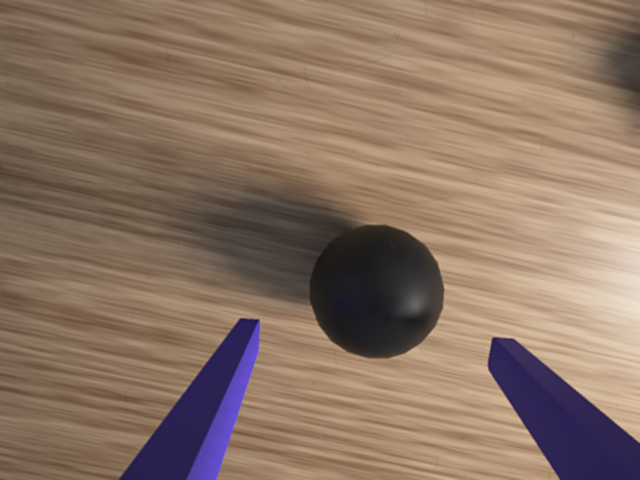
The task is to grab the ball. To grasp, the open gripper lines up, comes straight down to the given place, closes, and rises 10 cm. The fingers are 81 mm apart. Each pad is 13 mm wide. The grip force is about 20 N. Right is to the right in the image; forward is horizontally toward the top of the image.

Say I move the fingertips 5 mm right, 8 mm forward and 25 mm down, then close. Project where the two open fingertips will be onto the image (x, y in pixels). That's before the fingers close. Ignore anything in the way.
[282, 289] and [481, 303]

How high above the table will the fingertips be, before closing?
35 mm

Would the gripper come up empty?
No
